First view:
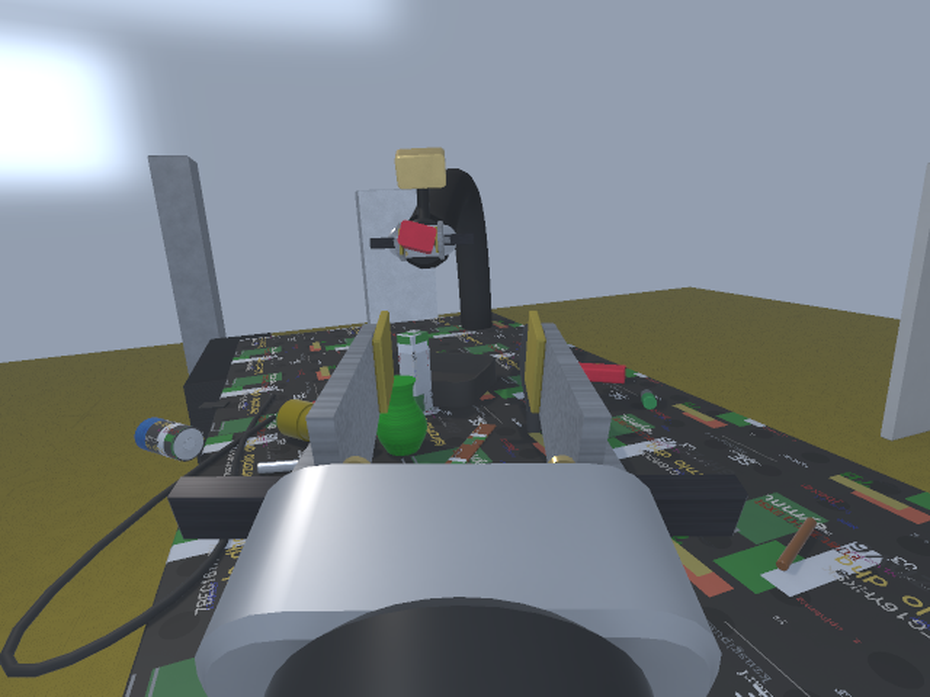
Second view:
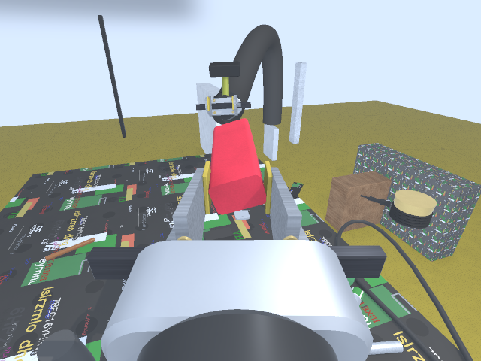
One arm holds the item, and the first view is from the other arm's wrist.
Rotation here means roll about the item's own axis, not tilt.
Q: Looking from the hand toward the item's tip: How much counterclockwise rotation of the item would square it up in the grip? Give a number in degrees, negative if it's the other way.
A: -17

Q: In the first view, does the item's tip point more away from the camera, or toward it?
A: Toward
